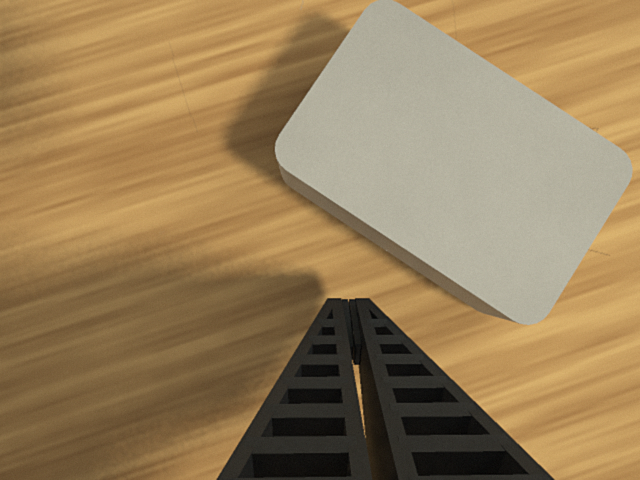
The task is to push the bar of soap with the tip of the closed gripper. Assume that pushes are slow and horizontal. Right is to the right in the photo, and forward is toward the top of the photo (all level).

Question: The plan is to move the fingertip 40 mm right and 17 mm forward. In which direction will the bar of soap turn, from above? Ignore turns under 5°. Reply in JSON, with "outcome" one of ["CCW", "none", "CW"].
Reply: {"outcome": "CCW"}

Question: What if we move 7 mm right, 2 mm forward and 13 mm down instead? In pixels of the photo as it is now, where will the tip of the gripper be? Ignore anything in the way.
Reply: [368, 297]

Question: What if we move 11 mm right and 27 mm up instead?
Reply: [416, 321]
